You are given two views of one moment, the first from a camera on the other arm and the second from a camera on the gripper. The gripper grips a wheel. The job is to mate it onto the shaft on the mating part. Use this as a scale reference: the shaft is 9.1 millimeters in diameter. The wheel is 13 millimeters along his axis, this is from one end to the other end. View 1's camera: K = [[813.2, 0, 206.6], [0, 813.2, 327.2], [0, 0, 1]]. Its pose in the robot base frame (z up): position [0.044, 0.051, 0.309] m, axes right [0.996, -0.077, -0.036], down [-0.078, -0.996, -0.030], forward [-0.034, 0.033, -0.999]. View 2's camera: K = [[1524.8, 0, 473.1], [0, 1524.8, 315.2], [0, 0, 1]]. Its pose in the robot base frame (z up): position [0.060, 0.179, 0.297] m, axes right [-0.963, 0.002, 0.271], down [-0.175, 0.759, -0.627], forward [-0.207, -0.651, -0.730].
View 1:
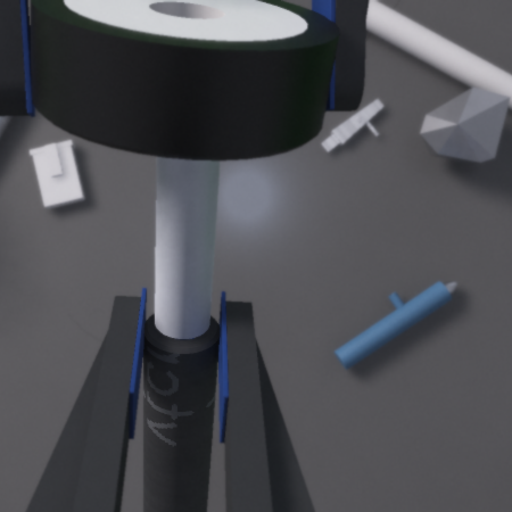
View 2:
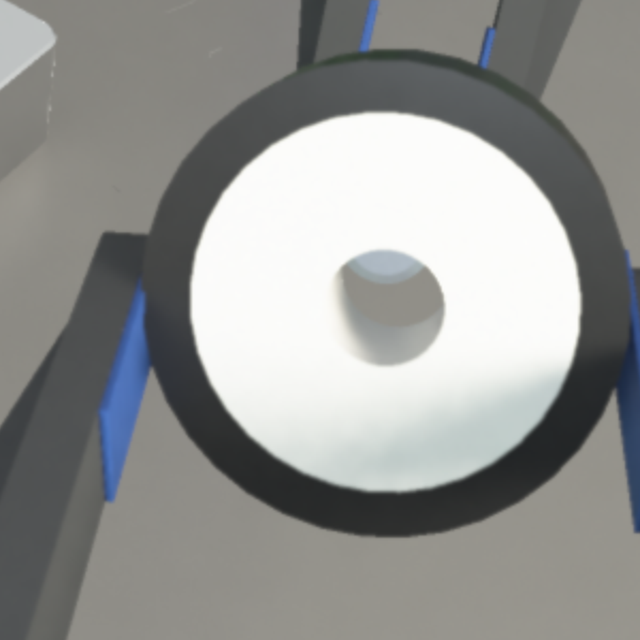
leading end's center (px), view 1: x=178, y=109
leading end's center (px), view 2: x=397, y=273
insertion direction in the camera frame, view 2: [-0.05, -0.16, 0.99]
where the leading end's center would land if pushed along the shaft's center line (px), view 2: x=397, y=268
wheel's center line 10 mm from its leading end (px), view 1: x=184, y=36
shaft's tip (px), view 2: x=386, y=236
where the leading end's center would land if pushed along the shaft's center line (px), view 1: x=177, y=129
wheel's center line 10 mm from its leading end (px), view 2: x=388, y=298

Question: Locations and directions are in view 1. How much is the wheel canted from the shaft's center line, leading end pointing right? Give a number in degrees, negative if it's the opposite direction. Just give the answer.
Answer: -3

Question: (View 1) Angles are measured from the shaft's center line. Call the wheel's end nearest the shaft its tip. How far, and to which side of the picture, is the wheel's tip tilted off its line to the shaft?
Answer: 3° to the left

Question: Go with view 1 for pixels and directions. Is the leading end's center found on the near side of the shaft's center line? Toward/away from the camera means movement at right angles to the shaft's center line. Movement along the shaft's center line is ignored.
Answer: no

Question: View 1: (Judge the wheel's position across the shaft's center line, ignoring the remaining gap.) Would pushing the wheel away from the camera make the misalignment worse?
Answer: Yes

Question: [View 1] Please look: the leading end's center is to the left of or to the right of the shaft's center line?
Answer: left

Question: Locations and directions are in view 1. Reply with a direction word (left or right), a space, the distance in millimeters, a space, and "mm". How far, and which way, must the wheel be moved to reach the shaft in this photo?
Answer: right 1.7 mm
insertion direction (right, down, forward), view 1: [-0.05, 0.79, 0.61]
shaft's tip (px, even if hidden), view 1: x=189, y=138
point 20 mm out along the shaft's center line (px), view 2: x=383, y=264
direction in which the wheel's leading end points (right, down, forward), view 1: [-0.10, 0.84, 0.53]
